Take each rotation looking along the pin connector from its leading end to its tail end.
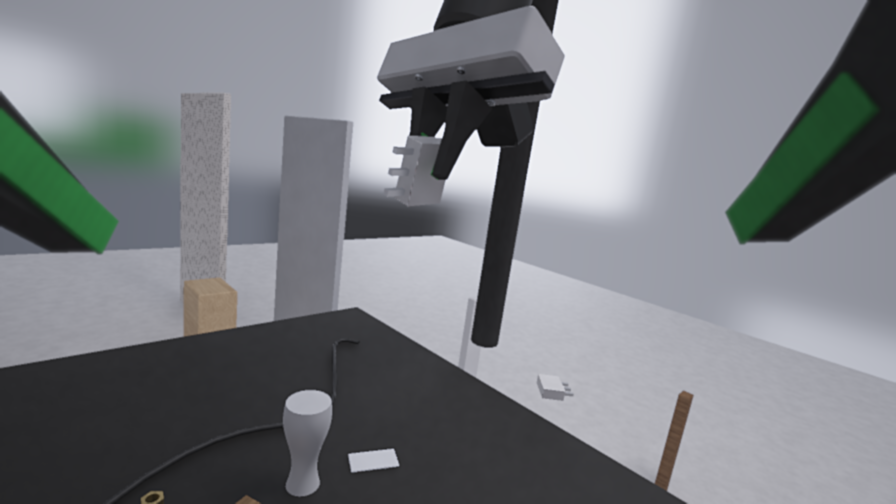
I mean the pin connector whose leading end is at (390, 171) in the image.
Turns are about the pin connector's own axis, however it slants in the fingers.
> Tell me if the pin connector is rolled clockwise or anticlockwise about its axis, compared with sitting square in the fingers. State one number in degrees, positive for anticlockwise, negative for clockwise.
-19.3
